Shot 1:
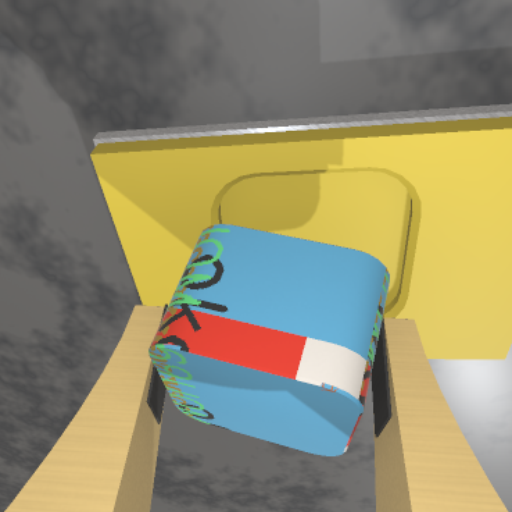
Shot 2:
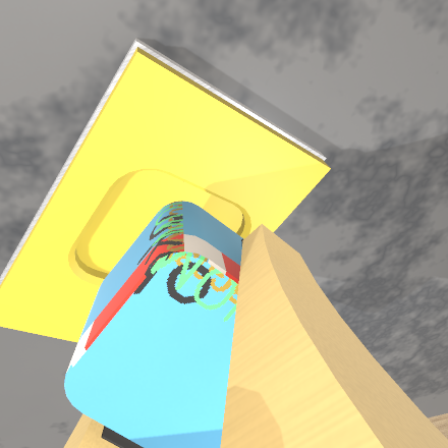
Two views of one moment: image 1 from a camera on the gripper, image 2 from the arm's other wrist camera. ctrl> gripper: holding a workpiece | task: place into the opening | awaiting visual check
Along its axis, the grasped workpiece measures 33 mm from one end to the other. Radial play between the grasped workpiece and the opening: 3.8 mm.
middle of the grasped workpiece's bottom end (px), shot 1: (290, 293)
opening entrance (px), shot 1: (313, 261)
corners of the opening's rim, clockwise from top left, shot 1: (210, 182), (419, 172), (397, 326), (236, 326)
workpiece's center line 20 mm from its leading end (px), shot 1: (269, 360)
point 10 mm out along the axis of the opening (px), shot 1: (312, 283)
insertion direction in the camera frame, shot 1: [0.11, -0.71, 0.70]
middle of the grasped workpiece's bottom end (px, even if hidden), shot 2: (189, 285)
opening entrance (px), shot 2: (162, 244)
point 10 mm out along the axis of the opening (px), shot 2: (164, 265)
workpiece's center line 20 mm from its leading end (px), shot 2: (191, 329)
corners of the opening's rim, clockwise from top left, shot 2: (133, 161), (259, 219), (183, 306), (61, 271)
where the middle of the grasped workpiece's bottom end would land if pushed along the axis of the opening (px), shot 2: (182, 239)
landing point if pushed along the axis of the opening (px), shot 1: (293, 247)
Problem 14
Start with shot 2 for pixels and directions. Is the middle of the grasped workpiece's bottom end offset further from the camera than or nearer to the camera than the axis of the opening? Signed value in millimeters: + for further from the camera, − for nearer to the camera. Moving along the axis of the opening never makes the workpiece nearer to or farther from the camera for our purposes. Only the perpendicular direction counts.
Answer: -1.3
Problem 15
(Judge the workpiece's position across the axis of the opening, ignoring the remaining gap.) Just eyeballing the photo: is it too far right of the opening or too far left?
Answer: It's too far right.
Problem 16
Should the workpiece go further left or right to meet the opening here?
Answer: left
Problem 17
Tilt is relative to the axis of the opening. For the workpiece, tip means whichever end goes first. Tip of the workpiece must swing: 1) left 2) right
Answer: 1
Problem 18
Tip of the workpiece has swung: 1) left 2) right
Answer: 2
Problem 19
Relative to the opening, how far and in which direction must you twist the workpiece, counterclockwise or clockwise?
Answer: Twist it 6.4° counterclockwise.
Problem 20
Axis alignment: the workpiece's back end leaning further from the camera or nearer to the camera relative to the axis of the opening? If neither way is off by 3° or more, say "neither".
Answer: nearer
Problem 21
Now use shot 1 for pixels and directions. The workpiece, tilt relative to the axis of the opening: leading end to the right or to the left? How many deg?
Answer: 11.5° right
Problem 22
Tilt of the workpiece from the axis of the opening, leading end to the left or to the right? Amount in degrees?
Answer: 11.5° right
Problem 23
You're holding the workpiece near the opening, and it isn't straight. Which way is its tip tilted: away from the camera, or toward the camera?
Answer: toward
